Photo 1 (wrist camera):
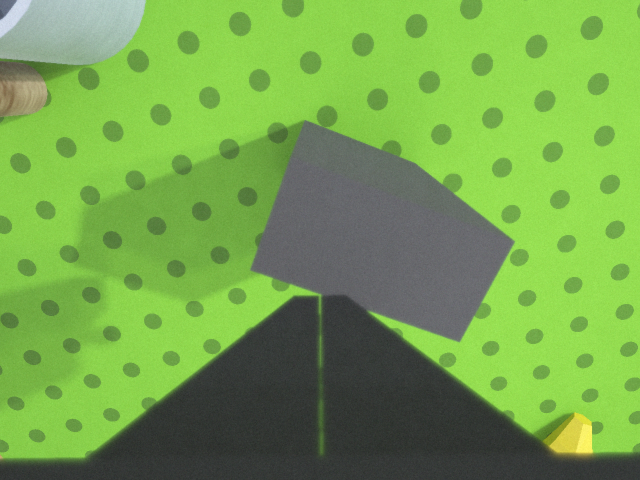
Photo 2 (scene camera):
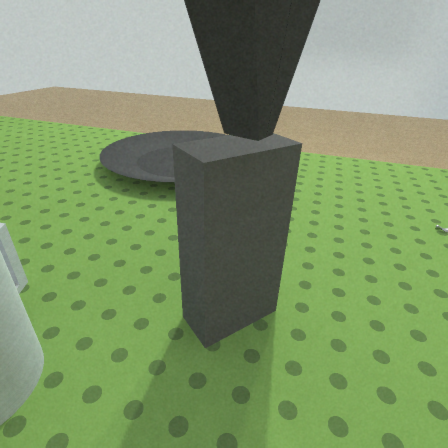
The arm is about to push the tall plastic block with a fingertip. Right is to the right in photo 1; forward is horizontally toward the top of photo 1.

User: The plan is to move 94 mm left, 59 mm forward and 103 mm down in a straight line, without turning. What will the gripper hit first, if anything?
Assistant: The tall plastic block
